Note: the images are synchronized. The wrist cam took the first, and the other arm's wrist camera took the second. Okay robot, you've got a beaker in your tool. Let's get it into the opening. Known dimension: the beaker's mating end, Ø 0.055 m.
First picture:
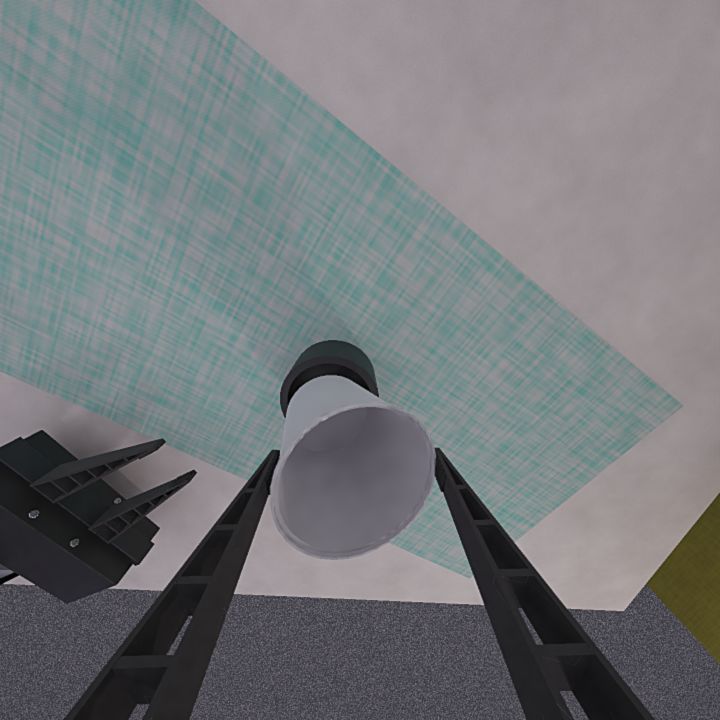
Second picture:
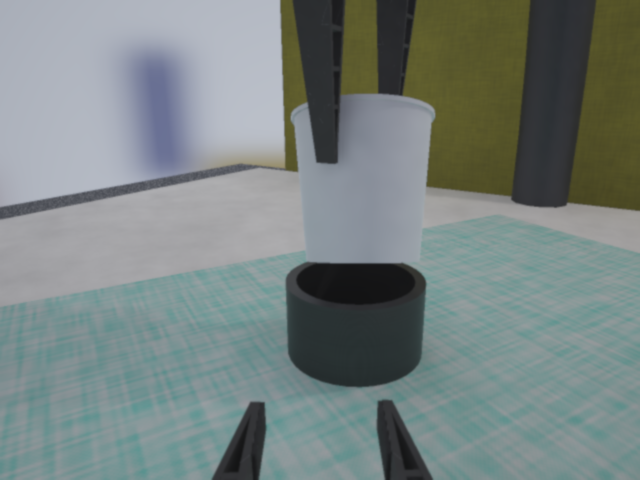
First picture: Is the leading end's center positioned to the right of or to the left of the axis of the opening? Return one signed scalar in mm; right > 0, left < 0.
0.9
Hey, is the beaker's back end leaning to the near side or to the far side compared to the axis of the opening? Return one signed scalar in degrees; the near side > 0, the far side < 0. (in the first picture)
12
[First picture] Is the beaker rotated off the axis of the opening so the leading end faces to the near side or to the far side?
far side
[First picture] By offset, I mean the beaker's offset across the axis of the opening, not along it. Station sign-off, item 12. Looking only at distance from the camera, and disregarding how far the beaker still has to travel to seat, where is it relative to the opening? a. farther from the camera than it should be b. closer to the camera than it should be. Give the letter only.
a
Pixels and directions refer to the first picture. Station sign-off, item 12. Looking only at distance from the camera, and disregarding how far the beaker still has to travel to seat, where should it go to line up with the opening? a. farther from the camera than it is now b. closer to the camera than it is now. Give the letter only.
b
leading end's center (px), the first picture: (328,414)
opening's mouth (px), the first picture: (329,402)
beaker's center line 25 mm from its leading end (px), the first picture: (337,432)
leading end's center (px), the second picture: (362,260)
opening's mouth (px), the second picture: (355,278)
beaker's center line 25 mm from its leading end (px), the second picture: (362,210)
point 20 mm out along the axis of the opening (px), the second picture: (355,240)
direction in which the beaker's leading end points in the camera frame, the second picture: [0.00, 1.00, -0.02]
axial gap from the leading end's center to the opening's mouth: 10.0 mm
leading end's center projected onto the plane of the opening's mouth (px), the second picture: (362,279)
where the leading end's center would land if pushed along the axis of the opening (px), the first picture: (330,407)
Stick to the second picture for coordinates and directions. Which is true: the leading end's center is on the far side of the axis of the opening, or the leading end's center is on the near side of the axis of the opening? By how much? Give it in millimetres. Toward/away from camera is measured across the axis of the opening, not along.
1.3 mm to the near side
